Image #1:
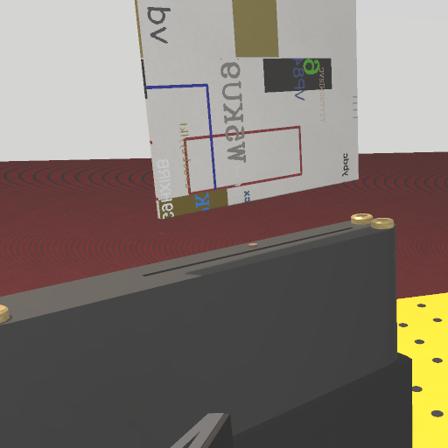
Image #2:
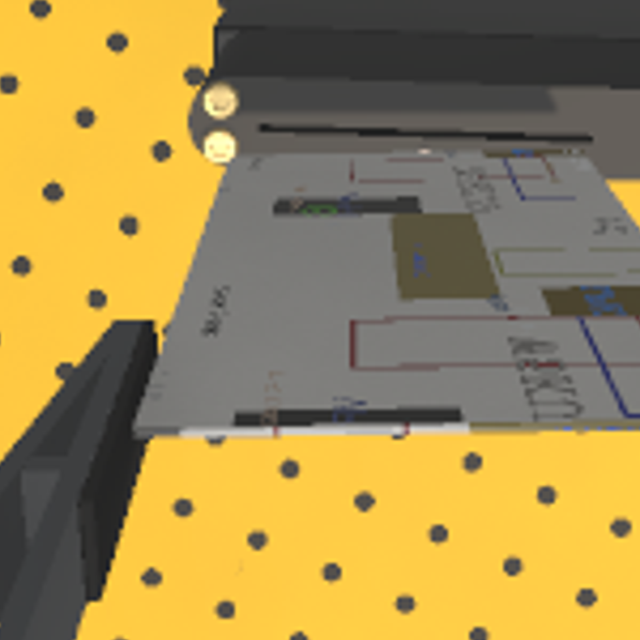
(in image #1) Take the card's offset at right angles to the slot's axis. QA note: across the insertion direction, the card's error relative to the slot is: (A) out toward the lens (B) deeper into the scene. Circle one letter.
B

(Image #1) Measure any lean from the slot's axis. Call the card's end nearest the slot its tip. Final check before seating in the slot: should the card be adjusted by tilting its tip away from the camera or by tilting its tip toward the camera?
It should be adjusted by tilting its tip 2° toward the camera.

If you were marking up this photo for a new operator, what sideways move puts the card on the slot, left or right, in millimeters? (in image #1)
Left, 3 mm

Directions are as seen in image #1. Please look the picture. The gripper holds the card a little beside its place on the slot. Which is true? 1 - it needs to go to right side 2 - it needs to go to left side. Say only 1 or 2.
2
